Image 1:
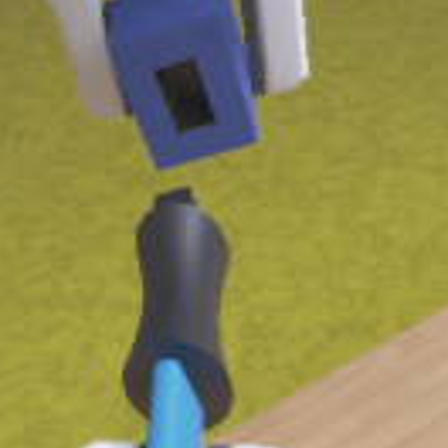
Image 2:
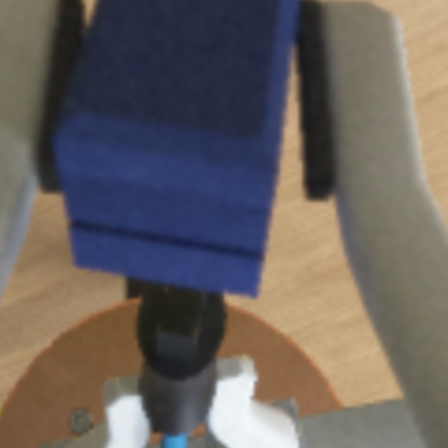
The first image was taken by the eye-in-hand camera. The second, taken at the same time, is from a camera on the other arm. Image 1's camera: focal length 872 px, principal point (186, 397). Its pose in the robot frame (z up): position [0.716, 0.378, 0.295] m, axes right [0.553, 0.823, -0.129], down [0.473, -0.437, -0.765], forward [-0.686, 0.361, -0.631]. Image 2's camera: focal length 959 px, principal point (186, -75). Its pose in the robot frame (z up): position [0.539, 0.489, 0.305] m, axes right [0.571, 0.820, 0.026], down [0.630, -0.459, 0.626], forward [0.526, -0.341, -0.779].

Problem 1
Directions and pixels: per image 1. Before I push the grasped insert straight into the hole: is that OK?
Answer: Yes. It's lined up and straight, so slide it straight in.

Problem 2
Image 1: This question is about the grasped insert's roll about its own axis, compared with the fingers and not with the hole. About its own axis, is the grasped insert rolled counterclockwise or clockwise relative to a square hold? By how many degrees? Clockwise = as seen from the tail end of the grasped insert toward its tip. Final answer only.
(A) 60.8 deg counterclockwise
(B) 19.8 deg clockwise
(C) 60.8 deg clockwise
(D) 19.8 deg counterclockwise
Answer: D
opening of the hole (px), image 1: (185, 98)
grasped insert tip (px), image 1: (184, 218)
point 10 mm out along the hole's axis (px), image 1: (184, 133)
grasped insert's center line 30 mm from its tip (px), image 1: (178, 390)
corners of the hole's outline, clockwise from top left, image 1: (154, 72), (193, 60), (214, 122), (178, 133)
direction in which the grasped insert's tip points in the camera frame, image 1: [0.02, -0.74, 0.67]
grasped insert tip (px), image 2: (182, 297)
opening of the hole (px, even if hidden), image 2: (185, 176)
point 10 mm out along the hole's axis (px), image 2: (183, 223)
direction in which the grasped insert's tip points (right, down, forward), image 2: [0.02, -0.68, -0.73]
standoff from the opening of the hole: 3.00 cm
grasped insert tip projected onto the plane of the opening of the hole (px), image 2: (186, 173)
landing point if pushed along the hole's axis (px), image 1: (186, 99)
